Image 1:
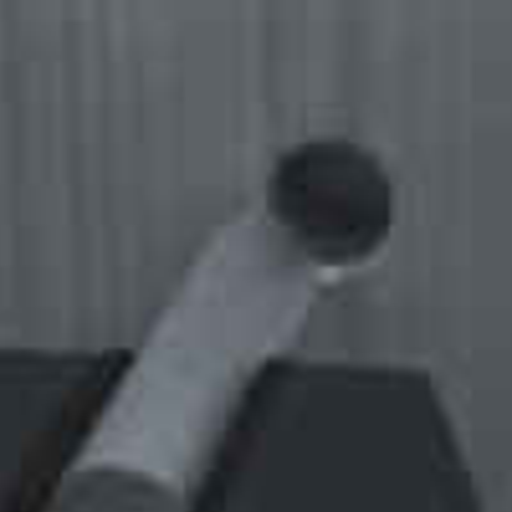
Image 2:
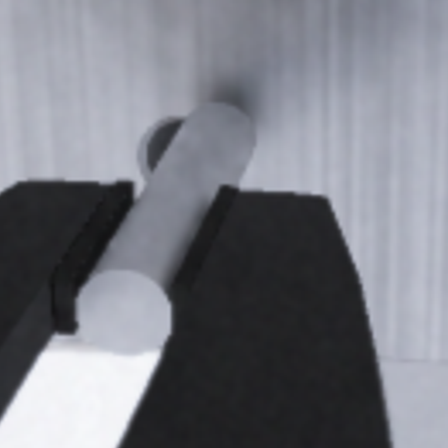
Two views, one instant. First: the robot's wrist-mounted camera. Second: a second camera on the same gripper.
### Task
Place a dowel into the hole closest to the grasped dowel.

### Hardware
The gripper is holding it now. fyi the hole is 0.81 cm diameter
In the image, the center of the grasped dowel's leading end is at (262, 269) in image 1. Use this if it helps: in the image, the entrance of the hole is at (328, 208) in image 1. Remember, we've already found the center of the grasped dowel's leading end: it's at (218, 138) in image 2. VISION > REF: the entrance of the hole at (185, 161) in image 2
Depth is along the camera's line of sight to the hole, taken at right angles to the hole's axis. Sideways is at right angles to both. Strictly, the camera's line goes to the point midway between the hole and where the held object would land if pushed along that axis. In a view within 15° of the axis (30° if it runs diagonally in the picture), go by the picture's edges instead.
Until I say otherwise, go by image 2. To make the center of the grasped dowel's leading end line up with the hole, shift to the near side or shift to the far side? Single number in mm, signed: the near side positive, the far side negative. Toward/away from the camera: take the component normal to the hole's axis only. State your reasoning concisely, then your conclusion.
Image 2: tip at (218, 138), hole at (185, 161)
Image 1: tip at (262, 269), hole at (328, 208)
Let g be the gap along the axis, d the offset away from image 2's camera, and s the offset to the right in image 2
s ≈ 1.9 mm
In image 2 it looks -3.5 mm out along the axis: 0.42 g + 0.91 d - 0.01 s = -3.5
In image 1 it looks 5.5 mm out along the axis: 0.29 g - 0.96 d + 0.03 s = 5.5
Solving: g = 2.4 mm, d = -4.9 mm
Answer: -4.9
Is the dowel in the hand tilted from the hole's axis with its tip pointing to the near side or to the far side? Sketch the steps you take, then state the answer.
If it were straight, the dowel would be seen about 24° from end-on
It's seen about 21° from end-on
Its back end leans 24 - 21 = 3° to the near side, so its tip points to the far side
Answer: far side
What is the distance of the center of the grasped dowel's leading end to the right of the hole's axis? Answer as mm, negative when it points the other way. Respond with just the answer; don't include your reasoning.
+1.9
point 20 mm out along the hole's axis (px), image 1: (278, 298)
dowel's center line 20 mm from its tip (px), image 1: (201, 380)
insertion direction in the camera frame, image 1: [0.01, -0.36, 0.93]
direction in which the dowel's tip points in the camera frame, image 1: [0.02, -0.40, 0.92]
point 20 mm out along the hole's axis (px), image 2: (141, 243)
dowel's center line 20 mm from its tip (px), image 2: (179, 211)
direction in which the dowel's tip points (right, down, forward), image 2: [0.02, -0.40, 0.92]
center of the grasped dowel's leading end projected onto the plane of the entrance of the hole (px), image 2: (223, 129)
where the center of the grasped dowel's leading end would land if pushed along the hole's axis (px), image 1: (268, 259)
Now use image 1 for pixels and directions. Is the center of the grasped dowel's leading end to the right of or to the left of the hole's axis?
left
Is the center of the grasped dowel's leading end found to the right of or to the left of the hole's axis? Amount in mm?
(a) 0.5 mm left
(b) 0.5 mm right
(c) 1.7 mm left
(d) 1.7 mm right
c
